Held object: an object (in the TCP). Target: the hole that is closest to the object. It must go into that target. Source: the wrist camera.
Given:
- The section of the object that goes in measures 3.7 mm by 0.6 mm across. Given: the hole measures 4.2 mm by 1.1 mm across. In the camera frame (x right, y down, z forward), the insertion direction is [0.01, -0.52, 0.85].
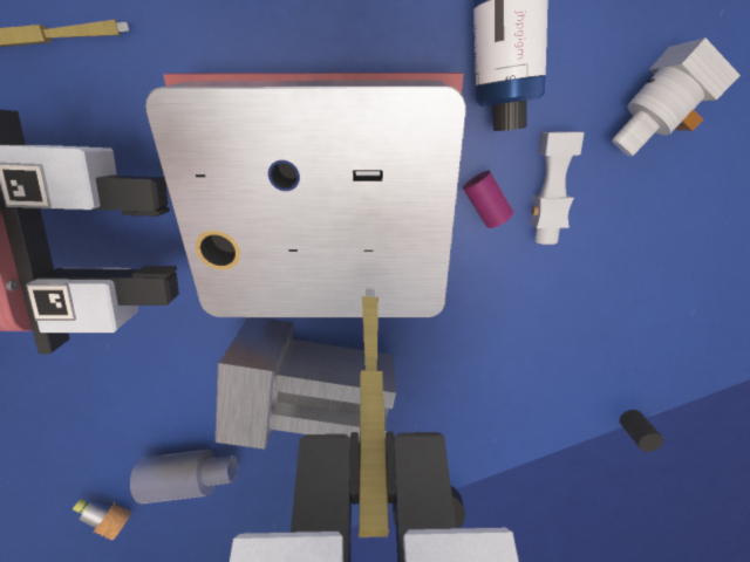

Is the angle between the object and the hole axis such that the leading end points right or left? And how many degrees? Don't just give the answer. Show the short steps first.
Leading end at (370, 289)
50 mm back along its center line: (371, 401)
If it were straight, that would be at (366, 382)
The difference has a component of 6.0 px right
At about 3.4 px/mm, that's 6.0 / 3.4 = 1.8 mm
Its back end leans asin(1.8 / 50) = 2° that way, so its leading end points left
So: 2° left

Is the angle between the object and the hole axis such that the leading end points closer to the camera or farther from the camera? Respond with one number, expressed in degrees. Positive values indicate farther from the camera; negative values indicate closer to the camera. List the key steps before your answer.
Leading end at (370, 289)
50 mm back along its center line: (371, 401)
If it were straight, that would be at (366, 382)
The difference has a component of 20.2 px farther from the camera
At about 2.4 px/mm, that's 20.2 / 2.4 = 8.4 mm
Its back end leans asin(8.4 / 50) = 10° that way, so its leading end points closer to the camera
So: -10

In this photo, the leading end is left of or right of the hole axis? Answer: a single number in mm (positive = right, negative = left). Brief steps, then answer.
Leading end at (370, 289), hole at (368, 250)
Gap along the axis ≈ 27.8 mm
Pushed straight in, it lands at (371, 256)
Its miss has a component of 2.7 px right
Scale that way ≈ 2.21 px/mm
Offset = 2.7 / 2.21 = 1.2 mm
So: +1.2

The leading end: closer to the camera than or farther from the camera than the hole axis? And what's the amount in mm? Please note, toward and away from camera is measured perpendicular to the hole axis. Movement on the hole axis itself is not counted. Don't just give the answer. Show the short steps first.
Leading end at (370, 289), hole at (368, 250)
Gap along the axis ≈ 27.8 mm
Pushed straight in, it lands at (371, 256)
Its miss has a component of 5.5 px farther from the camera
Scale that way ≈ 1.96 px/mm
Offset = 5.5 / 1.96 = 2.8 mm
So: 2.8 mm farther
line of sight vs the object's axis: 42°
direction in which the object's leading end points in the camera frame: [-0.02, -0.66, 0.75]
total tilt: 10°
